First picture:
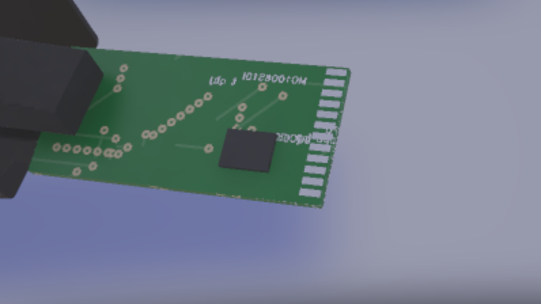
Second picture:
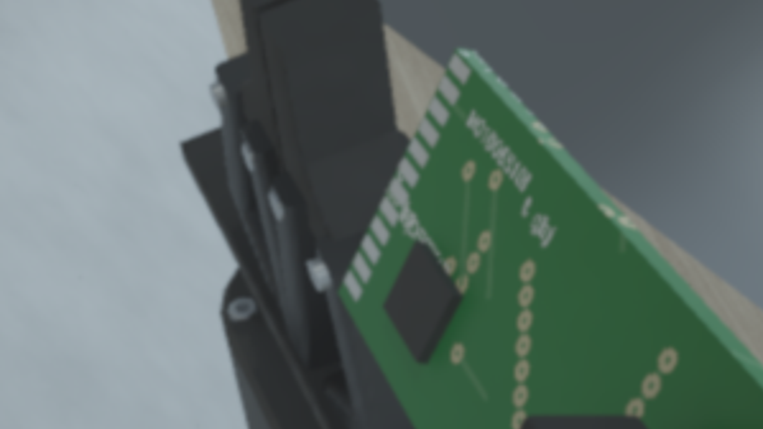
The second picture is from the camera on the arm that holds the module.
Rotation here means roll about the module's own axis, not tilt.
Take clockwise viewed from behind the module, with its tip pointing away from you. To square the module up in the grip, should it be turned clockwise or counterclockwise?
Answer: Counterclockwise
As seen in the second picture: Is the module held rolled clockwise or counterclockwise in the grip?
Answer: Clockwise
